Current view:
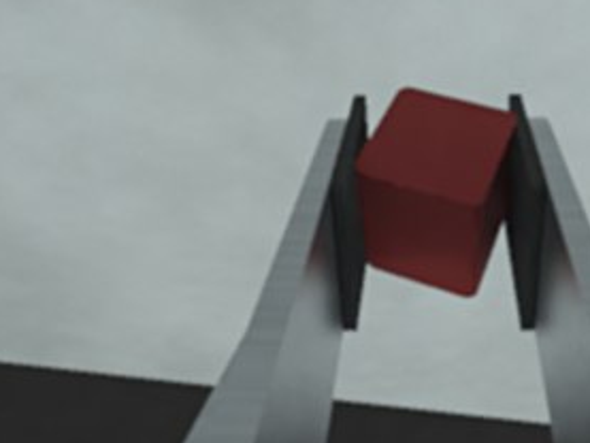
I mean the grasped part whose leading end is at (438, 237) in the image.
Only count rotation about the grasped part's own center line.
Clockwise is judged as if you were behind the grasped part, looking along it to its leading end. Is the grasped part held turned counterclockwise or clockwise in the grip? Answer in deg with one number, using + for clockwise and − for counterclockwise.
20.2
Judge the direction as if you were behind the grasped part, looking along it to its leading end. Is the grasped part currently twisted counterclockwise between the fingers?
no
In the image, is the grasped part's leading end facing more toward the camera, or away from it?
away
